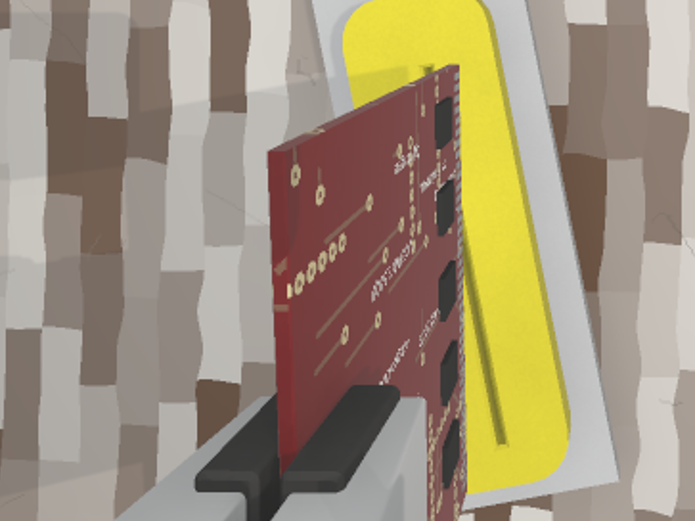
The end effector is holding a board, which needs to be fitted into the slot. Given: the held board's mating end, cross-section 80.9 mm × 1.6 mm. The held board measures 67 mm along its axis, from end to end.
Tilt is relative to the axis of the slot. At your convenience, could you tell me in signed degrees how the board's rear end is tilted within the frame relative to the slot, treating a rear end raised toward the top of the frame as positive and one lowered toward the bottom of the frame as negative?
-4°
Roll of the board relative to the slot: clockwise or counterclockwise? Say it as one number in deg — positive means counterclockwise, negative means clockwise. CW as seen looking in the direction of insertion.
-11
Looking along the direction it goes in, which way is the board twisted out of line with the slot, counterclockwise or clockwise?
It's twisted 11° clockwise out of line.
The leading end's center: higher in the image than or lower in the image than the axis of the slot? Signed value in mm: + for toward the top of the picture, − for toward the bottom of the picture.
1.2
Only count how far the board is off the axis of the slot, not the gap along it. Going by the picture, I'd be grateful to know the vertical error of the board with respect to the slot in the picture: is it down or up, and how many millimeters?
Up, 1.2 mm
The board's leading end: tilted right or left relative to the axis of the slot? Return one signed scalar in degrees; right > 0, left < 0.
-1
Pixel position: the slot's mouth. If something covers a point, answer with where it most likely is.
(463, 256)
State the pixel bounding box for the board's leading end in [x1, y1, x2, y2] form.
[450, 73, 467, 479]
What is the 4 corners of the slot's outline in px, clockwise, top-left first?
(423, 75), (432, 73), (504, 438), (495, 440)
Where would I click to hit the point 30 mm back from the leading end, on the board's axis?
(412, 369)
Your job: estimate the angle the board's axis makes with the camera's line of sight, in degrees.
26°
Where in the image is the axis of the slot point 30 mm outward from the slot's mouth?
(422, 313)
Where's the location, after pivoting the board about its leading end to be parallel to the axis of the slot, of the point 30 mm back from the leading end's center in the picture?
(408, 355)
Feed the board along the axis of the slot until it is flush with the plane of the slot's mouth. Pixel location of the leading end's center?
(479, 251)
